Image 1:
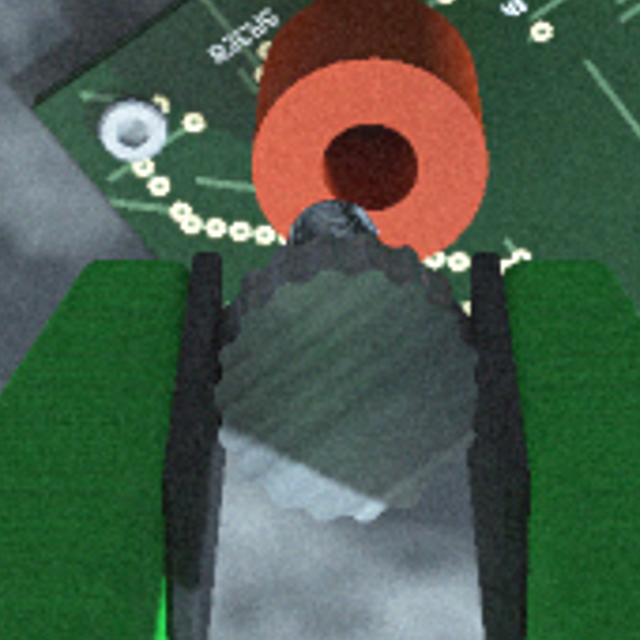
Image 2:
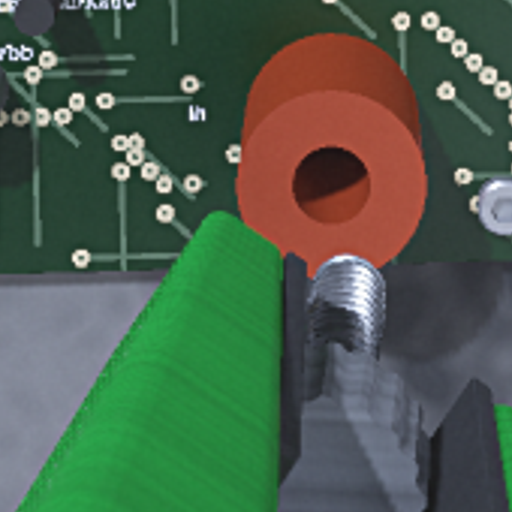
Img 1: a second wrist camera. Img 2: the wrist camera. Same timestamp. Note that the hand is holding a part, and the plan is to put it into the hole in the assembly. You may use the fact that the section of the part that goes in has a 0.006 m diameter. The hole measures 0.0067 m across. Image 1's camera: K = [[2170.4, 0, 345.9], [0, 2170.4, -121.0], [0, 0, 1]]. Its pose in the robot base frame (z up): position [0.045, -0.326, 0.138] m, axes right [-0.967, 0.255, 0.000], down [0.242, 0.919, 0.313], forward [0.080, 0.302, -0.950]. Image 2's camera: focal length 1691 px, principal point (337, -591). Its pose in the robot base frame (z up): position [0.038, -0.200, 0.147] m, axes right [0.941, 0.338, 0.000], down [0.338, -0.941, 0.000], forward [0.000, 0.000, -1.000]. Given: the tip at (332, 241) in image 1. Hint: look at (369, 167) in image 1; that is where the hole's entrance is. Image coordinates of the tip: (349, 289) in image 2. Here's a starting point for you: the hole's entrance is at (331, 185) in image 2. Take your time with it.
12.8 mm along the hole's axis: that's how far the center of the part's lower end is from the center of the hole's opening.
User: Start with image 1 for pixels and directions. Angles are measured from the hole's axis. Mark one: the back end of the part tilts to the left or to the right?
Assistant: right

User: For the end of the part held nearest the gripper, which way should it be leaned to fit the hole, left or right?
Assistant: left
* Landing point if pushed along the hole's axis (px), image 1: (334, 154)
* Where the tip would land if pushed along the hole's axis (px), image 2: (348, 211)

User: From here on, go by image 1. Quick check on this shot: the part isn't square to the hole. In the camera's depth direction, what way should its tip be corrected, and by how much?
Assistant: Toward the camera, 7°

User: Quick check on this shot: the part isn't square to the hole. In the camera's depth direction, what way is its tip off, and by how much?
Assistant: Away from the camera, 7°

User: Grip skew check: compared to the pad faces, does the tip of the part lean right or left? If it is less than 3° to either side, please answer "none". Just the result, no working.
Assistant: none
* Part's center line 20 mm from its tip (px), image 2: (320, 468)

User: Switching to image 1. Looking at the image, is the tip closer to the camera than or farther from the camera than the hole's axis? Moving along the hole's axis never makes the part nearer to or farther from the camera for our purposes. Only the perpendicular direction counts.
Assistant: Closer
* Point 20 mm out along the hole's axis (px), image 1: (373, 313)
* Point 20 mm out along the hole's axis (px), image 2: (330, 309)
